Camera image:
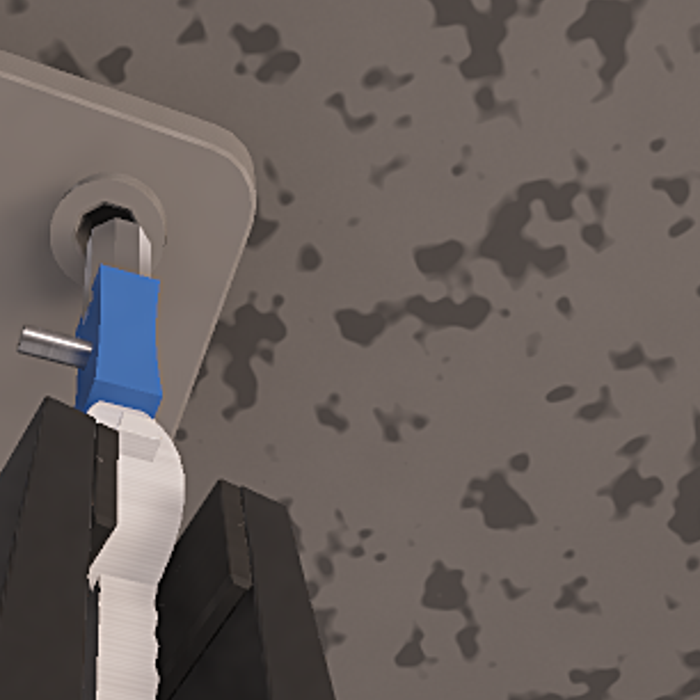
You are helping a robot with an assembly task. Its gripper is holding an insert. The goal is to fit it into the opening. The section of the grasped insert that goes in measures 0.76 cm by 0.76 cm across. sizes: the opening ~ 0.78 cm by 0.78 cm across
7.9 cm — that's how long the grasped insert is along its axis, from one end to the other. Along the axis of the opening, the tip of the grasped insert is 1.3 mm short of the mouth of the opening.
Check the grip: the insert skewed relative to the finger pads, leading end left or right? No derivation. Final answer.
Left
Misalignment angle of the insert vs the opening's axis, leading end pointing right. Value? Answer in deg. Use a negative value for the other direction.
-4
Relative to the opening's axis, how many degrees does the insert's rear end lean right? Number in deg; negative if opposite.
4
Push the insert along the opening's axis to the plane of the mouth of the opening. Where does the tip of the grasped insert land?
(119, 240)
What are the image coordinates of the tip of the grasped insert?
(118, 242)
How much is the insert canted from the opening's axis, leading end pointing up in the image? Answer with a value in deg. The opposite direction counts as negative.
18
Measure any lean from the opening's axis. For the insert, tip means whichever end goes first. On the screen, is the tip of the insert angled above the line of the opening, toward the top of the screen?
Yes
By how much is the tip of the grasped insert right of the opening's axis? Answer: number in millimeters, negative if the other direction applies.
2
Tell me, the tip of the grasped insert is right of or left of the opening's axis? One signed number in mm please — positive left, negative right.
-2
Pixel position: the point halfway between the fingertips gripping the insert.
(116, 535)
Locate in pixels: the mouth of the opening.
(107, 236)
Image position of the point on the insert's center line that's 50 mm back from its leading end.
(112, 509)
